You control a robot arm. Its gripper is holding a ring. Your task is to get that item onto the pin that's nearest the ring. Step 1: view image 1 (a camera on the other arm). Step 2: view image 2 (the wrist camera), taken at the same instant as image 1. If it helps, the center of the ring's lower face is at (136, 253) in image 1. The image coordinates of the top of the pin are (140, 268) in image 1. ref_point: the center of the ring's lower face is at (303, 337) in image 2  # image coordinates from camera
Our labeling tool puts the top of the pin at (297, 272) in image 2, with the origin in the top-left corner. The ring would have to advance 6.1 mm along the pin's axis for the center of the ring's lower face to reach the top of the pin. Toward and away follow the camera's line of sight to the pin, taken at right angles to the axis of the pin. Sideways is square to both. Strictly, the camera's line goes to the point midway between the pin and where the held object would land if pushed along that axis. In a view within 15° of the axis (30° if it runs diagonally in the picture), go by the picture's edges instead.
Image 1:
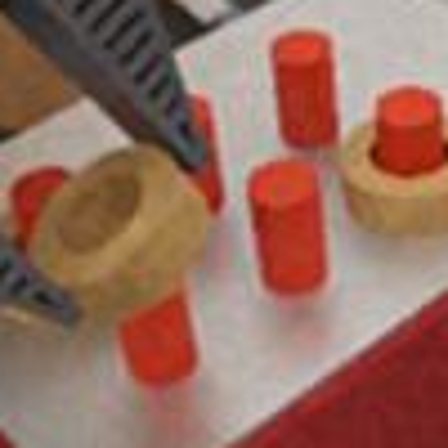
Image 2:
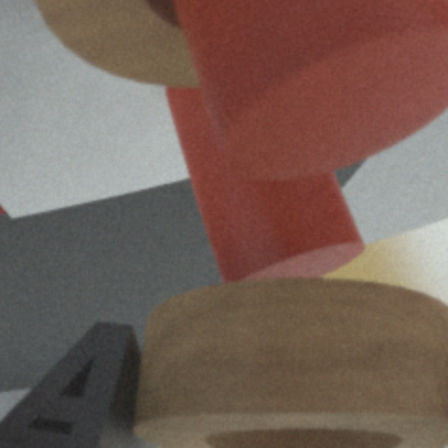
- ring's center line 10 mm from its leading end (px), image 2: (303, 433)
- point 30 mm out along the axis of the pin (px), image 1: (110, 132)
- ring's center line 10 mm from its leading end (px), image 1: (104, 217)
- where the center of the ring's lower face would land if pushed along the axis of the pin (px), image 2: (282, 282)
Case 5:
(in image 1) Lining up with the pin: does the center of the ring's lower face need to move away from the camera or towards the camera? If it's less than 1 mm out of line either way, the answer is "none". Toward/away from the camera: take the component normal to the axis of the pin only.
away
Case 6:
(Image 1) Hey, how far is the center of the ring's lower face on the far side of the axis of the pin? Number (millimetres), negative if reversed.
-2.8
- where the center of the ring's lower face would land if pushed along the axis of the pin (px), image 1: (142, 278)
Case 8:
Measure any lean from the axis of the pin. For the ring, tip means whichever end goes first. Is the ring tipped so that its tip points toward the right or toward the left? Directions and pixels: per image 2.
Its tip points toward the right.
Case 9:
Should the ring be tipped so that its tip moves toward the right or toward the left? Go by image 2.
Its tip should move toward the left.
